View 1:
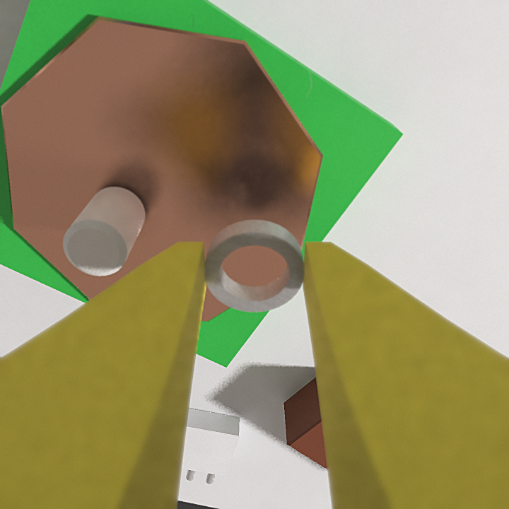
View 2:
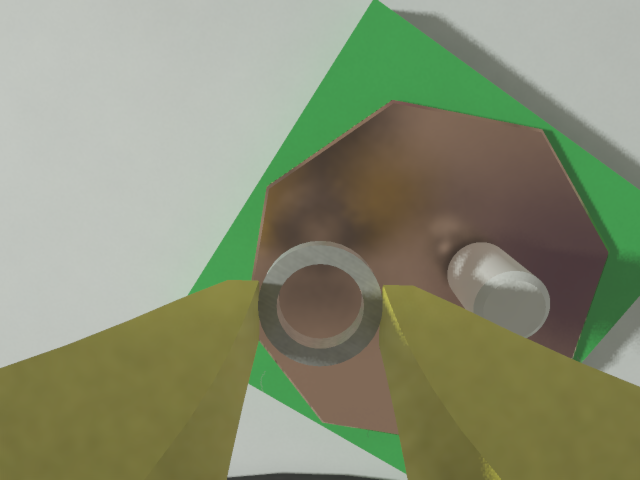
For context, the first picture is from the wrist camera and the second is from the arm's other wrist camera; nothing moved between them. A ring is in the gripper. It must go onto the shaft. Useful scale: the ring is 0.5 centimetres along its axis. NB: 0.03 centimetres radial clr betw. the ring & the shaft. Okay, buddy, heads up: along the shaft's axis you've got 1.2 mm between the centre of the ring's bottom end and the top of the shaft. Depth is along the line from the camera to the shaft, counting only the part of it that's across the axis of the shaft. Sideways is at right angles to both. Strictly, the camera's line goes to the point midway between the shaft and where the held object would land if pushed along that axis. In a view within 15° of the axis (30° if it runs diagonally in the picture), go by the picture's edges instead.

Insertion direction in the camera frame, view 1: [0.00, -0.48, 0.88]
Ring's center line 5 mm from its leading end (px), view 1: [254, 274]
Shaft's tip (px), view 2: [514, 310]
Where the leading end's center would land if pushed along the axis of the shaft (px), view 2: [320, 296]
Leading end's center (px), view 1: [254, 260]
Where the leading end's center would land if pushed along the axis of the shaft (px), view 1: [254, 257]
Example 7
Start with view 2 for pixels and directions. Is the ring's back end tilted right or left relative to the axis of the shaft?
Right
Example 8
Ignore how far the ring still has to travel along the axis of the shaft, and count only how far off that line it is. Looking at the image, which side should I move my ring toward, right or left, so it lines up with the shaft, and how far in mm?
Right, 30.2 mm
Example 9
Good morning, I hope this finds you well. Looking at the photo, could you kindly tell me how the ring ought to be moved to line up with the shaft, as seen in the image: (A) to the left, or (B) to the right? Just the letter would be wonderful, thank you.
B
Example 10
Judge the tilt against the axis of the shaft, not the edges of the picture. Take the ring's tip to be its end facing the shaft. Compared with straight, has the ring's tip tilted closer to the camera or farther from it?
Farther from the camera.
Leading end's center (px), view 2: [320, 298]
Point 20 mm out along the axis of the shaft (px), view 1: [61, 303]
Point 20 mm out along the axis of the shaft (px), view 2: [565, 364]
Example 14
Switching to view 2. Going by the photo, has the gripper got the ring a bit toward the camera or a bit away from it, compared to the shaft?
A bit toward the camera, 18.4 mm.
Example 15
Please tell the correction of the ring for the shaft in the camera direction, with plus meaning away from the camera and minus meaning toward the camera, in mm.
+18.4 mm
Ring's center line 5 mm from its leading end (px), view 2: [320, 306]
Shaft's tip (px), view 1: [93, 251]
